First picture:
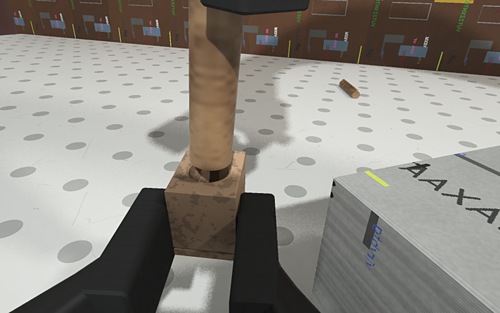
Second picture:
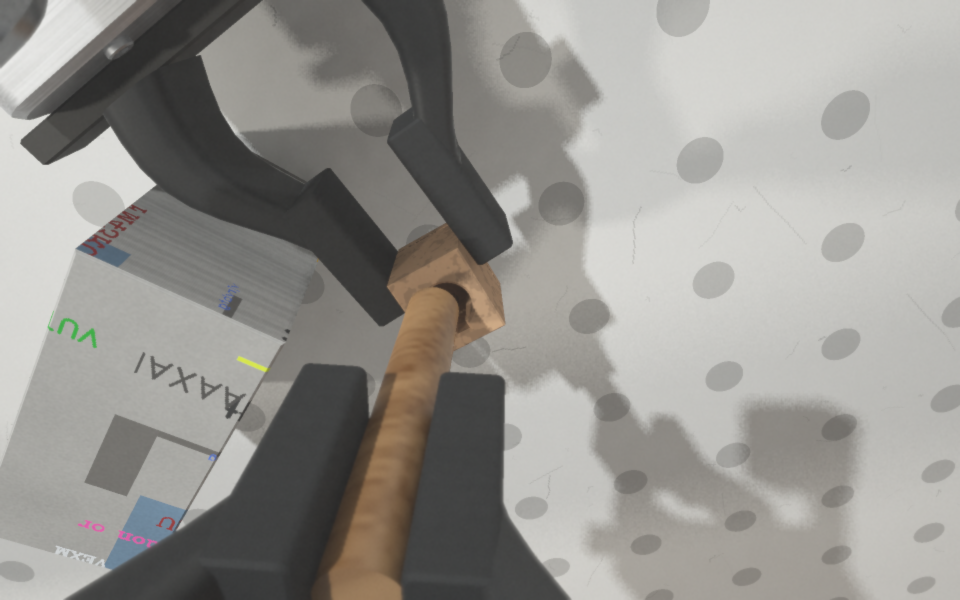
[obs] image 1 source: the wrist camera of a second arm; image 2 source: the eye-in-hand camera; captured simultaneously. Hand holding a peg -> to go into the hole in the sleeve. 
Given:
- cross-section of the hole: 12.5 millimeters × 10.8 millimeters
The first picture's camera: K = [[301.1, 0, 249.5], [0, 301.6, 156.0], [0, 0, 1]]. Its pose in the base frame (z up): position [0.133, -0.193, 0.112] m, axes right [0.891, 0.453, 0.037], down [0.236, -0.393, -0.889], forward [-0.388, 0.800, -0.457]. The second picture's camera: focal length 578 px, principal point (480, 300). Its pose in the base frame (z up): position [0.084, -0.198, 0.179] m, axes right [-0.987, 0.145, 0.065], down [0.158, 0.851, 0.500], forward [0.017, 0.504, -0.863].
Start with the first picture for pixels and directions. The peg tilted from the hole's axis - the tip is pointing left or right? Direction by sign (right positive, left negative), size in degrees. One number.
-5

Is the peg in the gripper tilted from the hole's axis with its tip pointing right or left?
left

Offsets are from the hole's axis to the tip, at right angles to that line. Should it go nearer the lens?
No

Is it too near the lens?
Yes

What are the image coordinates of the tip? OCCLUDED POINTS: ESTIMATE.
(210, 158)

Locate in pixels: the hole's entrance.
(209, 168)

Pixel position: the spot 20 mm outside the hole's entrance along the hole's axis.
(204, 97)

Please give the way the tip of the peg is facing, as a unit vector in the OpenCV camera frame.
[-0.11, 0.83, 0.54]

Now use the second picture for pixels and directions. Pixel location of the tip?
(433, 310)

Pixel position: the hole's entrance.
(447, 306)

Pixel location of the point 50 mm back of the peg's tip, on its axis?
(386, 498)

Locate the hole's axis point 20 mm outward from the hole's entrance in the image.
(443, 354)

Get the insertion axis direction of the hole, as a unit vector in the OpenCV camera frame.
[-0.02, -0.42, 0.91]

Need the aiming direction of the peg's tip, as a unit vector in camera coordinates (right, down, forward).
[0.05, -0.46, 0.88]

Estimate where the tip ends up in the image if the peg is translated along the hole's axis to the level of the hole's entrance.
(434, 298)

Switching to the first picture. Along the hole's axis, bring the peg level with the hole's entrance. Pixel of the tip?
(211, 175)

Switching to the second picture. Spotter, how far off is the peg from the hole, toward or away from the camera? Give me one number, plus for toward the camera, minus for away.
+1.6 mm
